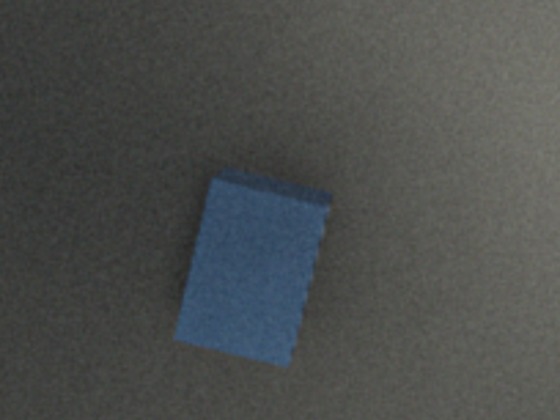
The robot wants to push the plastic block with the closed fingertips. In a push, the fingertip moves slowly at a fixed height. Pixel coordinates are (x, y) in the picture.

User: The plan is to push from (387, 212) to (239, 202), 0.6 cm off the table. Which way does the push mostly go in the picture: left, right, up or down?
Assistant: left

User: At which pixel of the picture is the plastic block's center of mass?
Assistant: (256, 263)

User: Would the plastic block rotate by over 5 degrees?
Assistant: Yes.
